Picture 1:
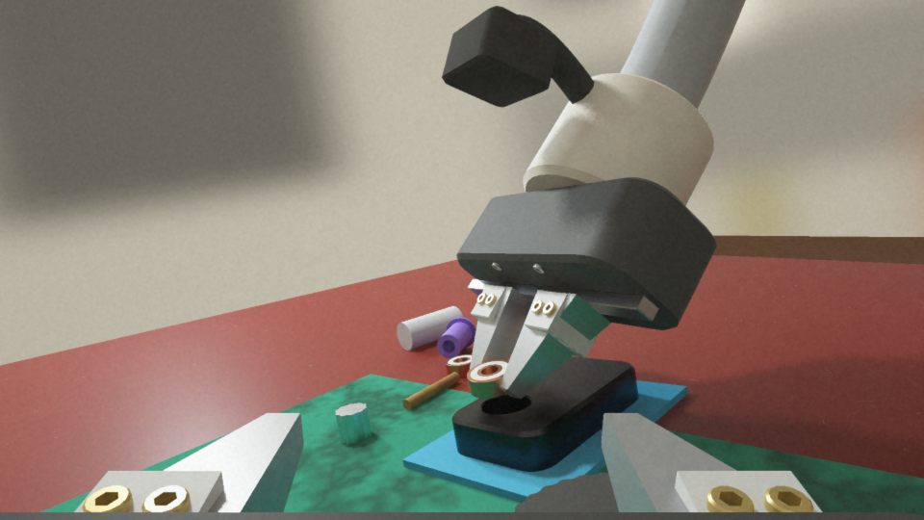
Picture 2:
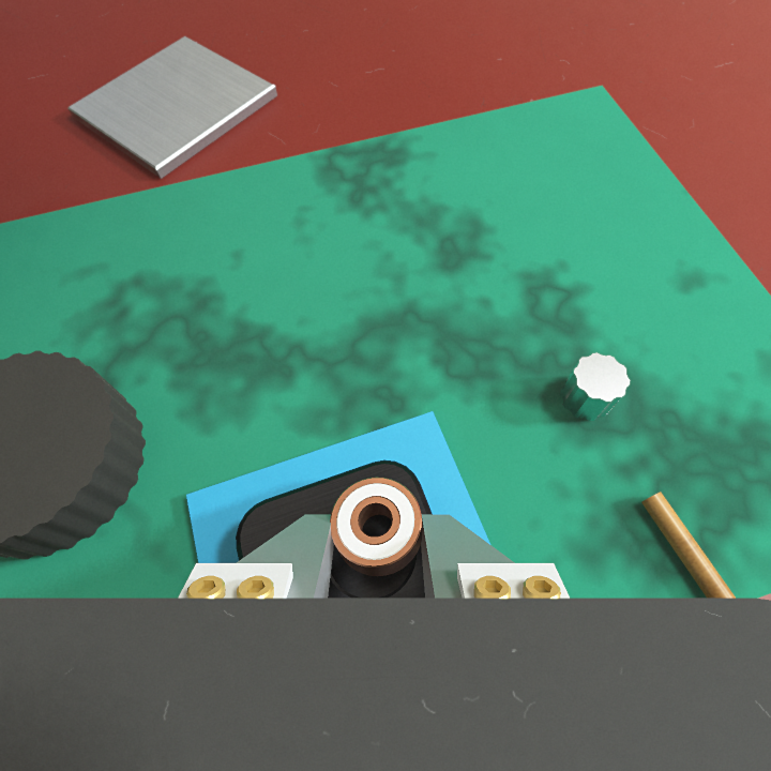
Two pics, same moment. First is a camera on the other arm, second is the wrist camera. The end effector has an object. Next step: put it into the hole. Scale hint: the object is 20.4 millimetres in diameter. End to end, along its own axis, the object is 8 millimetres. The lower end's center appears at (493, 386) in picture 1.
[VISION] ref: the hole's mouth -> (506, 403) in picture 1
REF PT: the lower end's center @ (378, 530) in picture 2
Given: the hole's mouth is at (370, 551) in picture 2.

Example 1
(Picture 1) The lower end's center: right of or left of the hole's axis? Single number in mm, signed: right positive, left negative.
-4.0
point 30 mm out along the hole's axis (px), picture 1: (495, 336)
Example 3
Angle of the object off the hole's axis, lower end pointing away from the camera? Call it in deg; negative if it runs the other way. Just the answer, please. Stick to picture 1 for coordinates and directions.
6
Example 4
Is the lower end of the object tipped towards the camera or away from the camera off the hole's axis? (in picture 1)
away
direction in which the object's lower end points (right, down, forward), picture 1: [0.24, 0.94, 0.24]
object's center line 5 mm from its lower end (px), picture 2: (376, 523)
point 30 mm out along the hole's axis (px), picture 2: (362, 525)
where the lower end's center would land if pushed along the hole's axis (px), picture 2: (379, 537)
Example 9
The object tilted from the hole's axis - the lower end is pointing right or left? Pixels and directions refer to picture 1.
right
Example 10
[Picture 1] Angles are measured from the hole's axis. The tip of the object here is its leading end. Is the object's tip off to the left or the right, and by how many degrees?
The right, 4°
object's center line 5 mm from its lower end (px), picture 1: (491, 375)
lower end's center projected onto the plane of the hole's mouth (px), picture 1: (496, 404)
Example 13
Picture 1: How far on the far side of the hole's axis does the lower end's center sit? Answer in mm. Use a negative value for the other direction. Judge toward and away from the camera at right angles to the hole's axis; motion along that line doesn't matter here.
0.6
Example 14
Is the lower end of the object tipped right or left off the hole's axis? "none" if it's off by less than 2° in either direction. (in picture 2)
right
